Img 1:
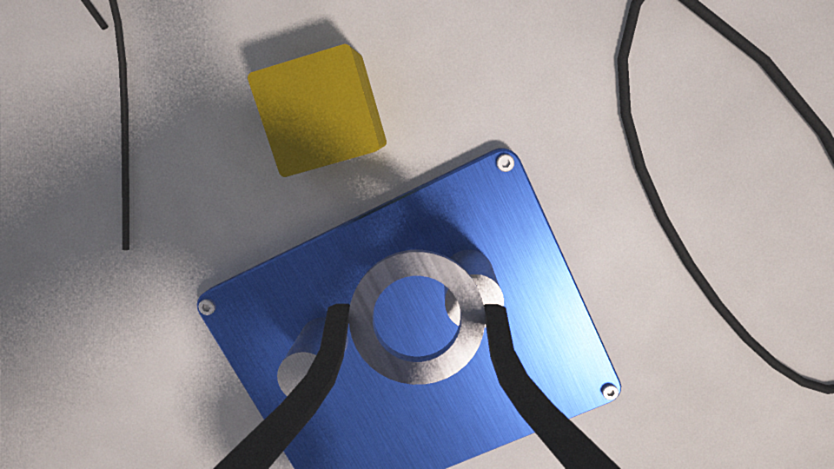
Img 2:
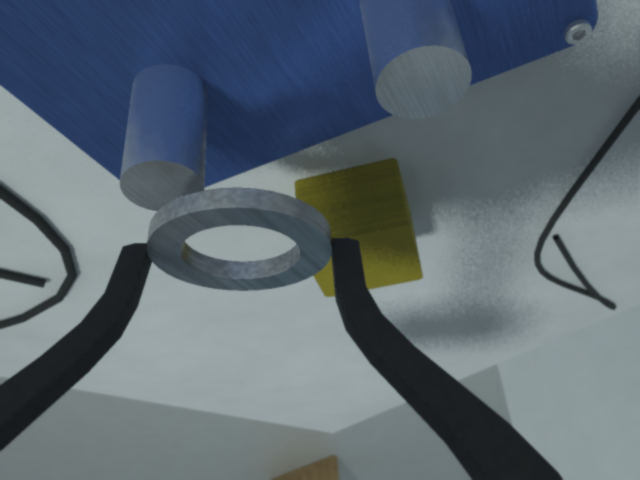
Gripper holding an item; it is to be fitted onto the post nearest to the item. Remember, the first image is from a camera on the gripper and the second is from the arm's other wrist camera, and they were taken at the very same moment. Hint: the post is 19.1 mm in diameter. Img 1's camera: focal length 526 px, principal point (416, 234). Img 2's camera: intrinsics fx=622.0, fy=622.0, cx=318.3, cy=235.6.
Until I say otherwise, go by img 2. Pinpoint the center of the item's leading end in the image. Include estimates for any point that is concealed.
(241, 235)

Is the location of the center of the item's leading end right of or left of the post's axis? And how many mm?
right, 18.0 mm

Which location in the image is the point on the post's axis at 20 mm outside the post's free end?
(156, 261)

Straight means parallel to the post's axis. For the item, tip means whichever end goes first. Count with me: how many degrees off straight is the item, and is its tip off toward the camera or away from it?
6 degrees, toward the camera.

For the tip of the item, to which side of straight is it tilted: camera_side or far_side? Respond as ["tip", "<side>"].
["tip", "camera_side"]

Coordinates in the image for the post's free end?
(162, 187)

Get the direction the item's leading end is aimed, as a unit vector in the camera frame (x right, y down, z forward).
[-0.04, -0.88, 0.47]

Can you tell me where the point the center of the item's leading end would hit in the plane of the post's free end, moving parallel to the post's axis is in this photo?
(241, 186)

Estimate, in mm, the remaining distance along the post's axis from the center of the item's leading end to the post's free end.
14.0 mm

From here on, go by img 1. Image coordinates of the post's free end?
(474, 302)

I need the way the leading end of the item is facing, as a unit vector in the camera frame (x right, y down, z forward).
[0.00, -0.13, 0.99]

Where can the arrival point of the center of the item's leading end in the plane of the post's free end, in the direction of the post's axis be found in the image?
(418, 298)

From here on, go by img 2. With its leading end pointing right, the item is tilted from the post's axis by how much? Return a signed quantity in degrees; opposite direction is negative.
+1

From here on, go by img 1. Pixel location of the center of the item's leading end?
(417, 314)

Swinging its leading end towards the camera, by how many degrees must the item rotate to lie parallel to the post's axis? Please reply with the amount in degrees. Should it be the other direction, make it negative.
+5

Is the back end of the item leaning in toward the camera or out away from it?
toward

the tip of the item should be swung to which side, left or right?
right

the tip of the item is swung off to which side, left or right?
left
